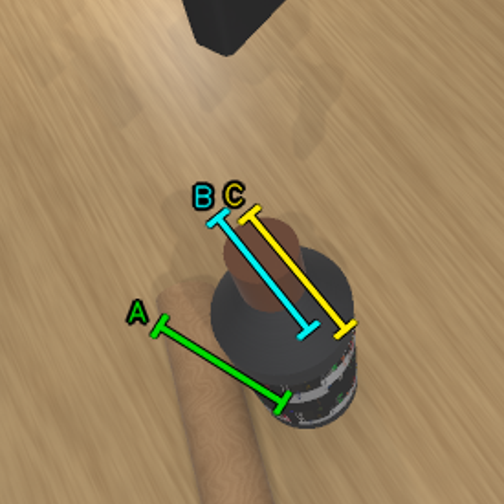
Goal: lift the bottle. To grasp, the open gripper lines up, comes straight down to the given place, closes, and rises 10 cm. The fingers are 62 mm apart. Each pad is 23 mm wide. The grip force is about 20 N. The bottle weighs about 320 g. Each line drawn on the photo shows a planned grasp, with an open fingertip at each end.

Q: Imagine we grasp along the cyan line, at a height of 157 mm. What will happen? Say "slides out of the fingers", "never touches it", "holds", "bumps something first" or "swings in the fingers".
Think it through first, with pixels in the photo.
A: Open fingertips: (218, 217) and (308, 330)
Way in: clear.
The fingers overlap it by 12 mm from their tips.
Width at the pads: 27 mm
Once gripped, the pads press on it head-on.
Weight: about 320 g
Center of mass: (295, 343), 4 mm horizontally from the middle of where it's gripped
The pads can hold that.
Answer: holds
